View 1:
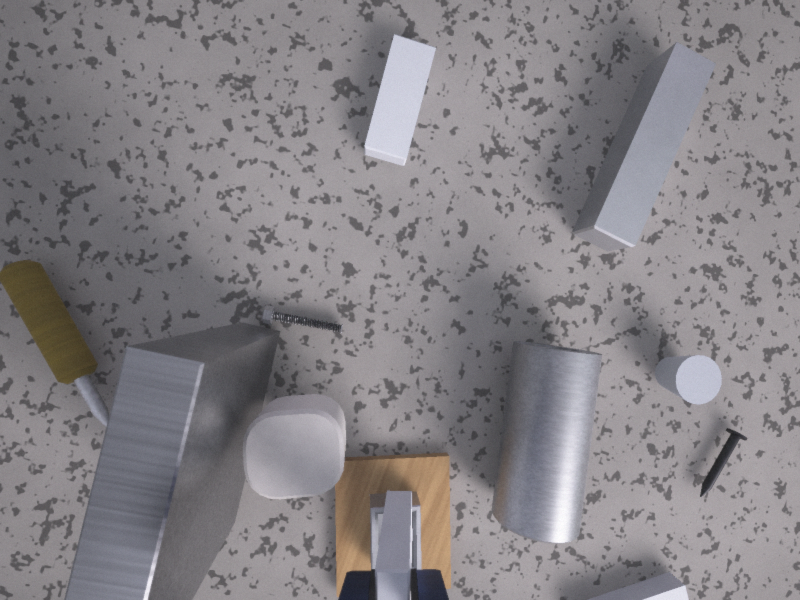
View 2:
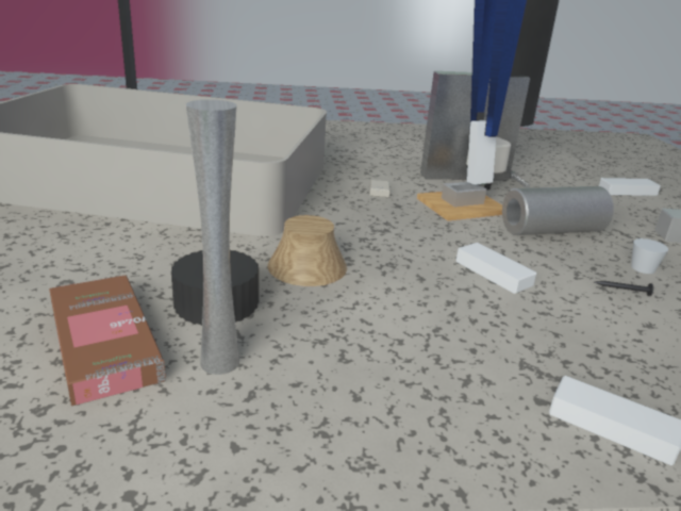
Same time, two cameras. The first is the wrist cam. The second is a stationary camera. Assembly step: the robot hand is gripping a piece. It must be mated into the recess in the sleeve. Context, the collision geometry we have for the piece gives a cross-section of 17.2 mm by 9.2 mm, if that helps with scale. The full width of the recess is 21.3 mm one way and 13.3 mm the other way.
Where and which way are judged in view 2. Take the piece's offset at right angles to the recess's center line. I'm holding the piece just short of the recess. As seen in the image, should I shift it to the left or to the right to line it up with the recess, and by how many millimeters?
To the left, 10.6 mm
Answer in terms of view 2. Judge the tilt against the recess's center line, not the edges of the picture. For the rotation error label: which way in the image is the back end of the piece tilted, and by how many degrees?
Left, 5.9°
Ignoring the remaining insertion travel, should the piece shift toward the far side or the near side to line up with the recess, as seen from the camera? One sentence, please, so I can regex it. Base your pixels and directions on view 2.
It should shift toward the near side.
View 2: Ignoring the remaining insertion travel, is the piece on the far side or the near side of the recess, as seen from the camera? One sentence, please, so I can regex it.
It is on the far side.
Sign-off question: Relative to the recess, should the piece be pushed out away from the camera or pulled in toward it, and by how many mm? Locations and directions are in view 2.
In toward the camera, 6.5 mm
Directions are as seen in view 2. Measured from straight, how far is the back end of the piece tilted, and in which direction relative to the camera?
5.2°, away from the camera
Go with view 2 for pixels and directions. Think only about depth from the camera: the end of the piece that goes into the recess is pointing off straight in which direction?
Toward the camera
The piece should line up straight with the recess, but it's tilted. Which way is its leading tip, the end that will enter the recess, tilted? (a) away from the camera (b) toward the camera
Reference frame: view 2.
b
